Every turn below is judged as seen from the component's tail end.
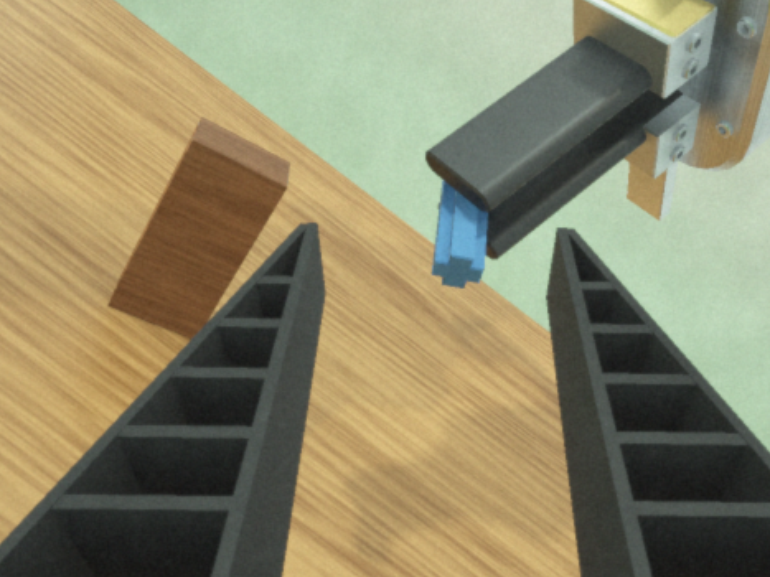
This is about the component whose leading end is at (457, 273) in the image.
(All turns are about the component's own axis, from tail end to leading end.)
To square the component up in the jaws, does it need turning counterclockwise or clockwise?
clockwise
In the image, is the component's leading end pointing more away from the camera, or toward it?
toward
